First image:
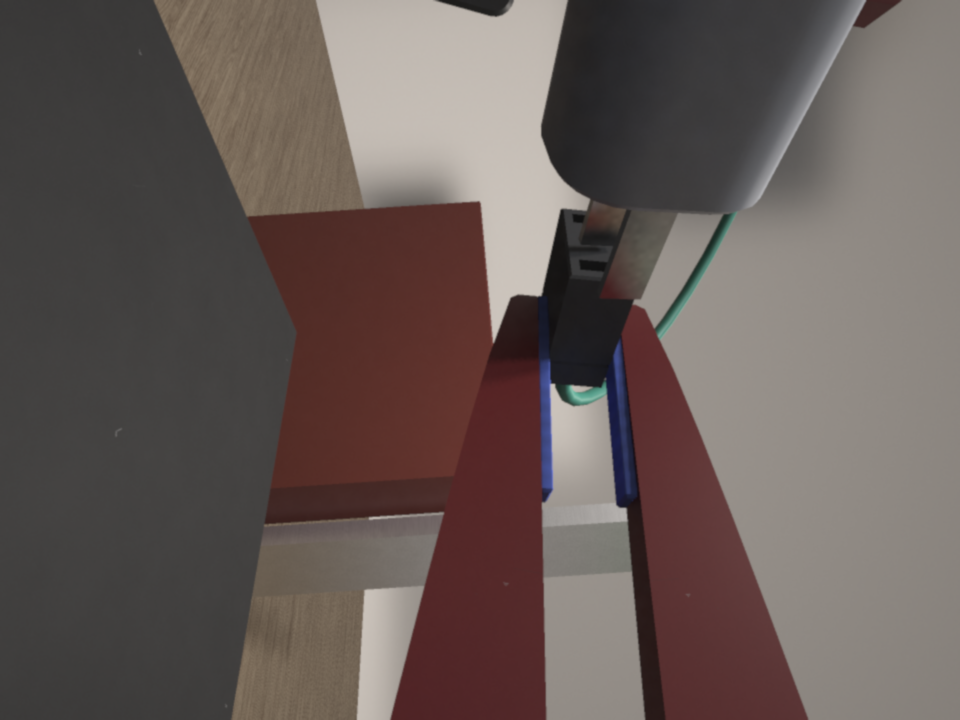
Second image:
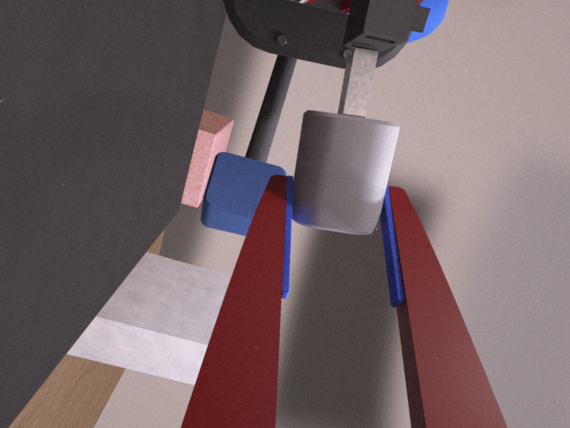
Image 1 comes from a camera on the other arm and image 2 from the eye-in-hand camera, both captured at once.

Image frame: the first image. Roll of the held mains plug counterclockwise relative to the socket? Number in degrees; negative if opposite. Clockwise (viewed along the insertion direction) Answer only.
7
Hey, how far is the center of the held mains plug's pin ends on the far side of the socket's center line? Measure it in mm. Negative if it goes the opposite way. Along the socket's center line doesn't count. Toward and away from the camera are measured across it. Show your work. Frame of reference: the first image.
The first image: tip at (607, 269), socket at (598, 242)
The second image: tip at (362, 52), socket at (371, 43)
Let g be the gap along the axis, d the offset away from the first image's camera, and s the offset to the right in the first image
s ≈ 2.6 mm
In the first image it looks -3.6 mm out along the axis: 0.83 g + 0.56 d - 0.01 s = -3.6
In the second image it looks 2.5 mm out along the axis: 0.98 g - 0.17 d + 0.11 s = 2.5
Solving: g = 0.9 mm, d = -7.7 mm
Final answer: -7.7
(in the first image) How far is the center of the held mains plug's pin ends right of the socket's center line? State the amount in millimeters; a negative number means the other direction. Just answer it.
2.6
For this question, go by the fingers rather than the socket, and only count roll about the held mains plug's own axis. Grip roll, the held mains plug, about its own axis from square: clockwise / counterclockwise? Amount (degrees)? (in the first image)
Counterclockwise, 4 degrees
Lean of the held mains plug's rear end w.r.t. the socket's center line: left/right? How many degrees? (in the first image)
Right, 2 degrees
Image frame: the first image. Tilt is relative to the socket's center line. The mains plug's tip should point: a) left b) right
b
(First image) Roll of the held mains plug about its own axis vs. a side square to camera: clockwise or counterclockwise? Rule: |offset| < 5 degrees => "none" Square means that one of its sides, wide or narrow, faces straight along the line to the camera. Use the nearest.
Counterclockwise
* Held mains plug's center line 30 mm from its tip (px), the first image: (680, 67)
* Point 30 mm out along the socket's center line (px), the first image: (654, 47)
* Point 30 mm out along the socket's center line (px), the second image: (346, 157)
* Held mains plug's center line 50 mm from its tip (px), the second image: (331, 219)
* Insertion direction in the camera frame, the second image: [0.18, -0.95, -0.26]
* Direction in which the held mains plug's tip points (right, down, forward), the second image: [0.14, -0.95, -0.27]
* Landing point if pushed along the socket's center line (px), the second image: (362, 48)
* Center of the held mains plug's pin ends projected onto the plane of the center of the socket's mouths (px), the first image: (606, 274)
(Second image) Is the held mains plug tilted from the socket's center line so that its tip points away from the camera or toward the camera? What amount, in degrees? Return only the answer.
Toward, 1 degree
